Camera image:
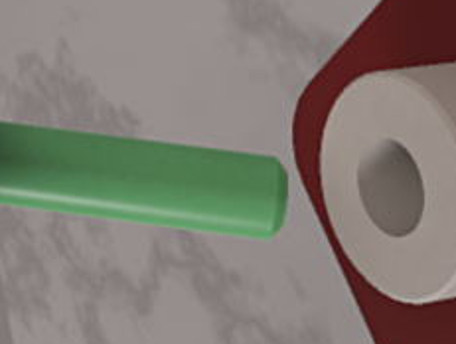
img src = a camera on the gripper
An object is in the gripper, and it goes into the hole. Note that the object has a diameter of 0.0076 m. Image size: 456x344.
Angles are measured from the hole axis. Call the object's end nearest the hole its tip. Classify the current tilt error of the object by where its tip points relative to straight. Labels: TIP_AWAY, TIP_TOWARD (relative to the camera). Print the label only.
TIP_TOWARD
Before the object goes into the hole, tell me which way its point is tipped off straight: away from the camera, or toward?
Toward
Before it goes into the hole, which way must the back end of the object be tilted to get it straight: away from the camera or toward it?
The back end must be tilted 25° toward the camera.
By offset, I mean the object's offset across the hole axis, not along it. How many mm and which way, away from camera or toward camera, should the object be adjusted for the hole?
1.7 mm toward the camera.
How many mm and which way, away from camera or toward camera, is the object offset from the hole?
1.7 mm away from the camera.
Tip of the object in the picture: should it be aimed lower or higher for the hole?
higher
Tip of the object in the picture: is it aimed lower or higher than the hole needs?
lower
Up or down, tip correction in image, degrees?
Up 16°
